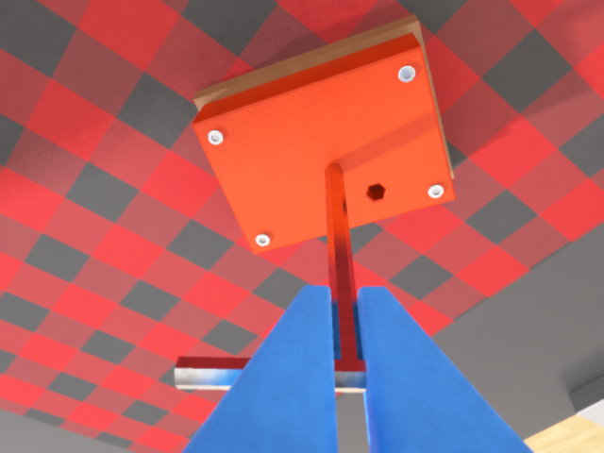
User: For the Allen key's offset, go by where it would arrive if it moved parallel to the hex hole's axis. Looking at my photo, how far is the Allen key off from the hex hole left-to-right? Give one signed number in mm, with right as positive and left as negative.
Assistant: -12.4 mm

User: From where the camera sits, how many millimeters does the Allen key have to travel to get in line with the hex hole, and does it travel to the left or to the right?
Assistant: 12.4 mm, to the right

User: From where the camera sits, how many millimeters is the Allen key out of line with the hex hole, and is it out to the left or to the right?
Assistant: 12.4 mm, to the left

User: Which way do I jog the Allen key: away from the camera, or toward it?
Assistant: away

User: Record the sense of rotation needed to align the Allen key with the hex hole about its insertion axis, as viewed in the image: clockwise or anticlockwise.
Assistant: anticlockwise

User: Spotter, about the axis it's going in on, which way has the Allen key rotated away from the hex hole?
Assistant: Clockwise
